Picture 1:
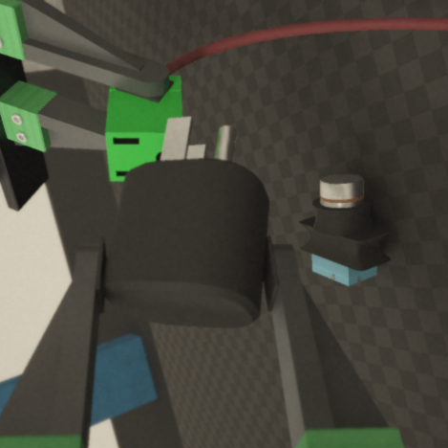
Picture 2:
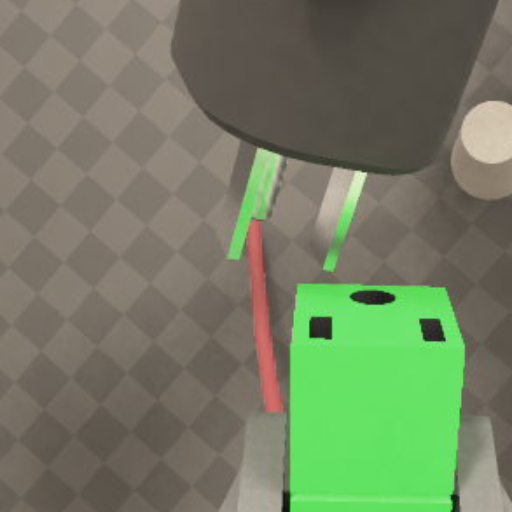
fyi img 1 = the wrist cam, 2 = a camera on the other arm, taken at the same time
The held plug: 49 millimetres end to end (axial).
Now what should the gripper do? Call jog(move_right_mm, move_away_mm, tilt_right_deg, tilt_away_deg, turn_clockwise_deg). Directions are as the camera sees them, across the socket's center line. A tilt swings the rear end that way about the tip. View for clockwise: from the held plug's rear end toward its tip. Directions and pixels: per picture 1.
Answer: jog(-17.1, 13.4, 10, -16, 20)
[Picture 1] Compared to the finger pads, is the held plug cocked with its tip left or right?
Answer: right
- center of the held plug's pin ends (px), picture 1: (206, 131)
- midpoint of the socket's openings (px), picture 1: (145, 158)
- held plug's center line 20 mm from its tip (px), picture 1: (196, 198)
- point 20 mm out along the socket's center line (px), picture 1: (143, 210)
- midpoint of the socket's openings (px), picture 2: (374, 313)
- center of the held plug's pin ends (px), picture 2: (264, 235)
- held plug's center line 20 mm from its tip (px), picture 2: (307, 90)
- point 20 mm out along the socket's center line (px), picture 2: (382, 142)
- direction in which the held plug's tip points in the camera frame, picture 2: [-0.31, 0.79, 0.52]
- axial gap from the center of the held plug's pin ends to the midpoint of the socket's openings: 5 mm
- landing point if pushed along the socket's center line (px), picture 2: (264, 268)
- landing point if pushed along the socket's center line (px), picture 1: (205, 119)
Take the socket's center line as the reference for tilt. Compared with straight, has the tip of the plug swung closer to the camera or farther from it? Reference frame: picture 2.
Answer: farther
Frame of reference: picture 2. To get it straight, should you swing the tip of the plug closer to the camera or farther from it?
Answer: closer
